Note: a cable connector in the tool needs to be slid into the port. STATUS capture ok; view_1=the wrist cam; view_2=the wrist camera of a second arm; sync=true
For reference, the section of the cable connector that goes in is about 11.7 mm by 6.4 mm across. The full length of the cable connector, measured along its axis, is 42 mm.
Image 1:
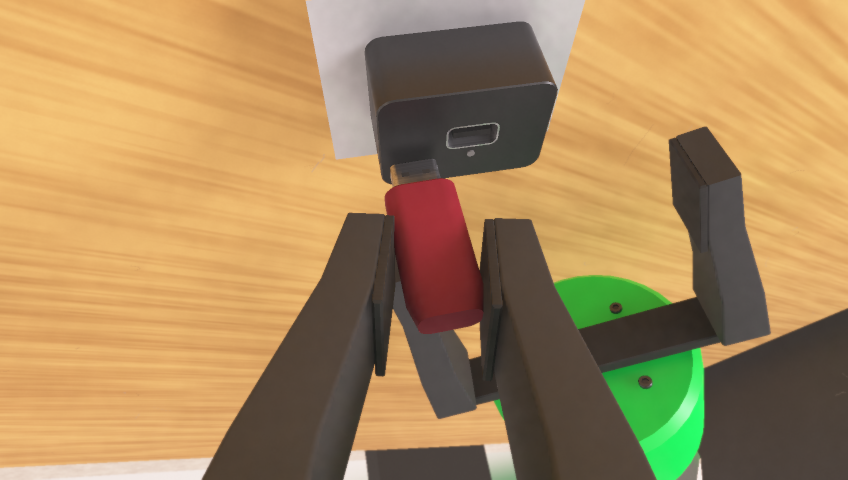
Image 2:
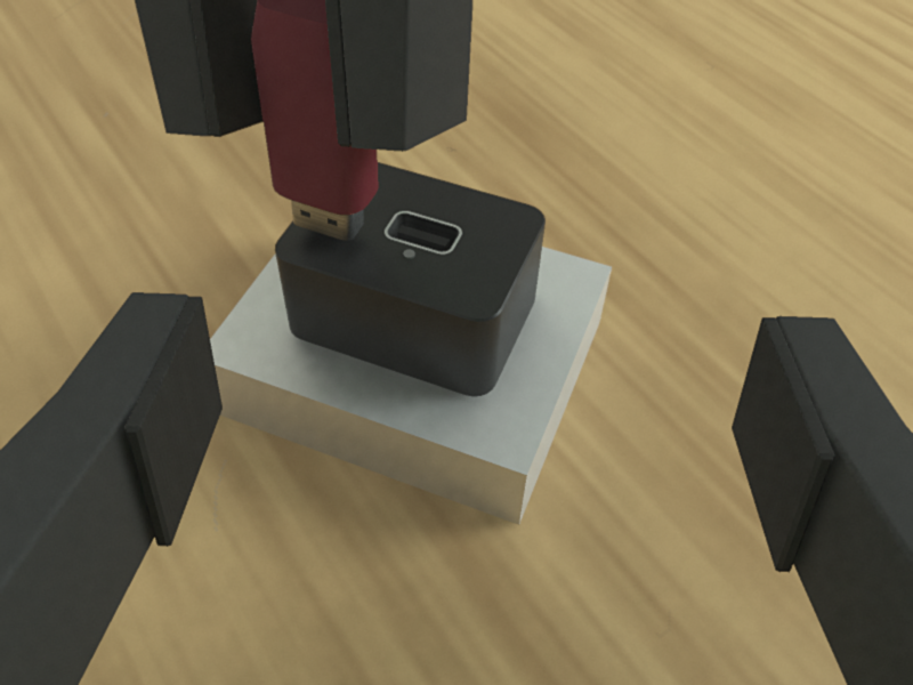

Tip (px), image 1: x=413, y=169
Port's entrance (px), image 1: x=472, y=135
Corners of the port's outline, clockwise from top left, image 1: x=448, y=129, x=498, y=122, x=495, y=142, x=447, y=148
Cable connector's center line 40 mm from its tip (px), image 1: x=448, y=312
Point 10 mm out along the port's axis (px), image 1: x=482, y=167
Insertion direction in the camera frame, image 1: [-0.18, -0.84, 0.51]
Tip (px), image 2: x=328, y=222
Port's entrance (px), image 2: x=423, y=232
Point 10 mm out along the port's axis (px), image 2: x=422, y=189
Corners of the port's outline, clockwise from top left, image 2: x=400, y=211, x=462, y=229, x=447, y=254, x=384, y=235
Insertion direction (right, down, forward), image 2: [-0.02, 0.64, 0.77]
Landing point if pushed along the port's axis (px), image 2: x=329, y=232
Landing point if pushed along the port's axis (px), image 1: x=411, y=161
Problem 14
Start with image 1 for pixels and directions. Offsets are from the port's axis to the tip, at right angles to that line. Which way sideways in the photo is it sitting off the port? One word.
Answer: left
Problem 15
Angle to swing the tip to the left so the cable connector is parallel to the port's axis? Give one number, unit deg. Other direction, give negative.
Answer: -1
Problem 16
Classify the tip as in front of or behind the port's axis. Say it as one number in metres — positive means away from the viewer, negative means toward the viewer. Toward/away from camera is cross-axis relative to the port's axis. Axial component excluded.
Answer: 0.004
